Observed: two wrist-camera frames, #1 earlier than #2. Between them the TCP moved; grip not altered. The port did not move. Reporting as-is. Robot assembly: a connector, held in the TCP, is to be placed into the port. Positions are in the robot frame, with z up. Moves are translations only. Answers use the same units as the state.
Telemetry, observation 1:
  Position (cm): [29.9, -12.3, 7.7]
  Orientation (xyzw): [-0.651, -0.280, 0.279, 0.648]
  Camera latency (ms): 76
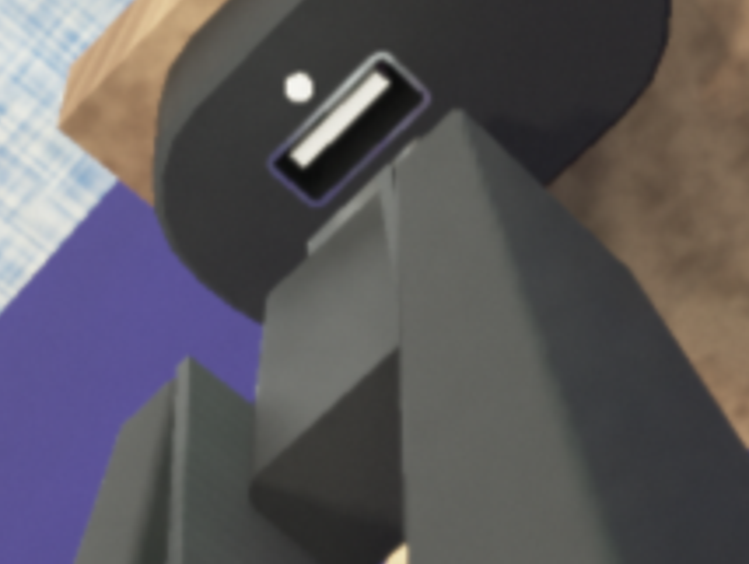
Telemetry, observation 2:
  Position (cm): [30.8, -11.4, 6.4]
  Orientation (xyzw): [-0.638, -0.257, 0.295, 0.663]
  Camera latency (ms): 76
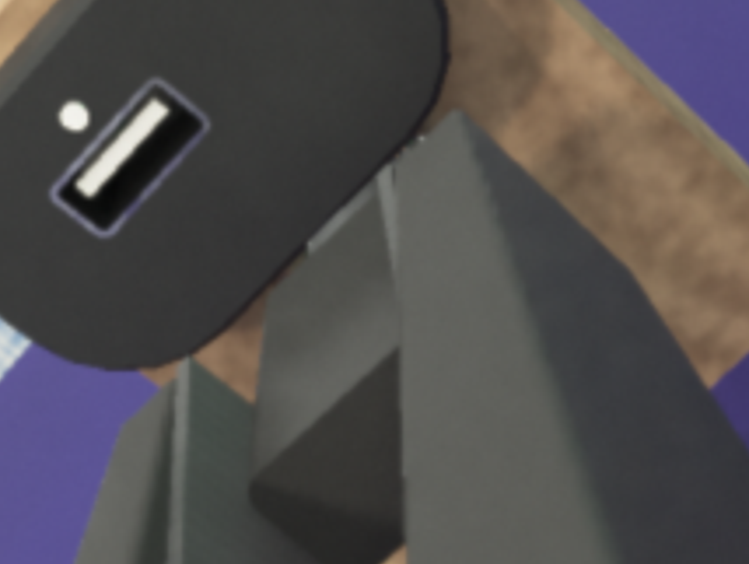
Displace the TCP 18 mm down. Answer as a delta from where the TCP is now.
[0.0, 0.0, -1.8]
